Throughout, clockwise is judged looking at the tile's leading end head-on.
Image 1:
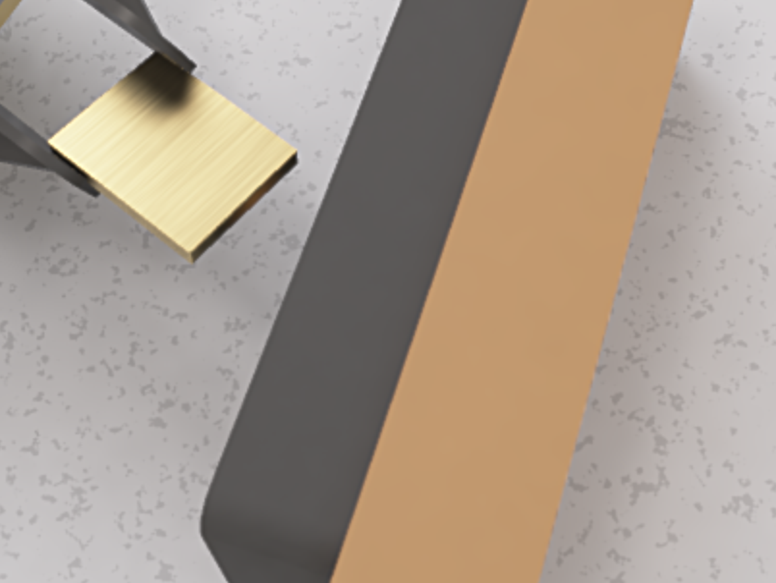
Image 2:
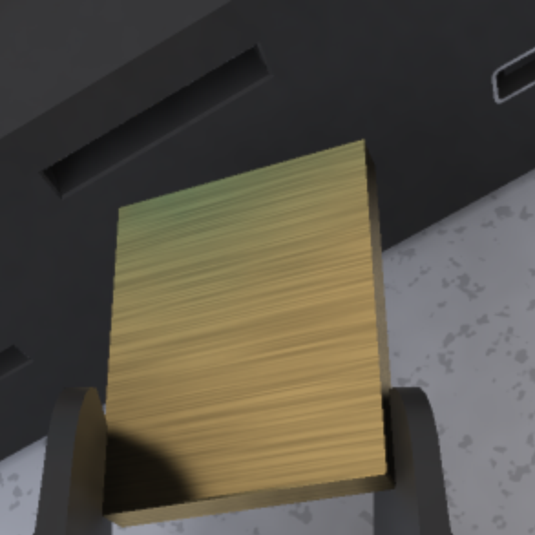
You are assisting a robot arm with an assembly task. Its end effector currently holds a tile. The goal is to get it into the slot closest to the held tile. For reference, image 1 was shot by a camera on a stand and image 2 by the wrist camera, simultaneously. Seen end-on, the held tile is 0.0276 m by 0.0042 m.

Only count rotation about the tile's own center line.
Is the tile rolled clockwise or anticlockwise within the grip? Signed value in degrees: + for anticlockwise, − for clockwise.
-23

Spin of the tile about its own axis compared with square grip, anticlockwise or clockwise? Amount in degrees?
23° clockwise
